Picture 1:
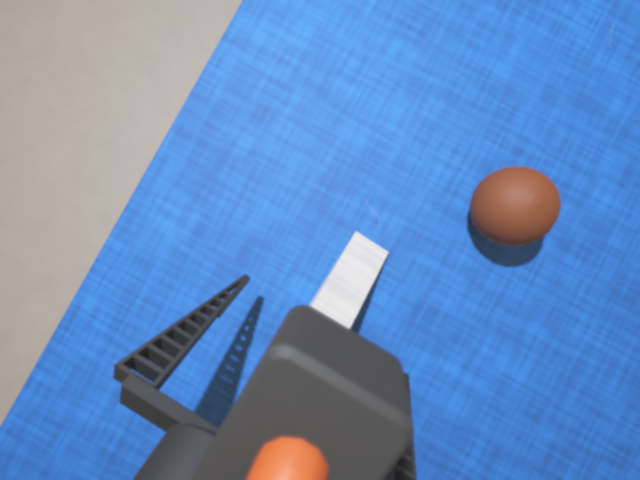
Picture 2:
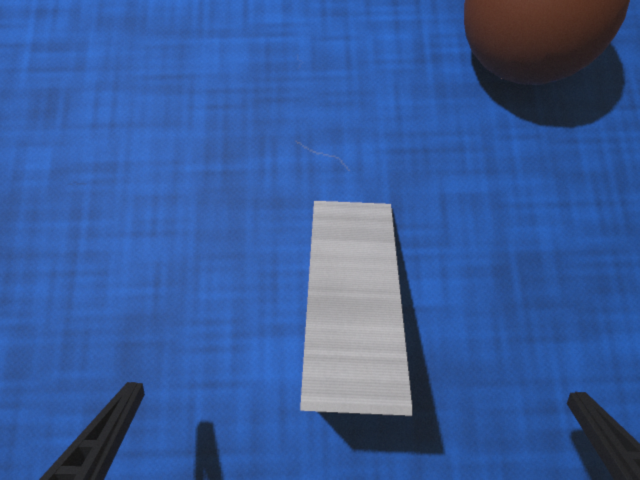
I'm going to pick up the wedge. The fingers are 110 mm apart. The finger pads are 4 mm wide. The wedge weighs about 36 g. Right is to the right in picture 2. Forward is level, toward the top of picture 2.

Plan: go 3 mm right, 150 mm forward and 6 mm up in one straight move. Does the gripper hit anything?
Yes.
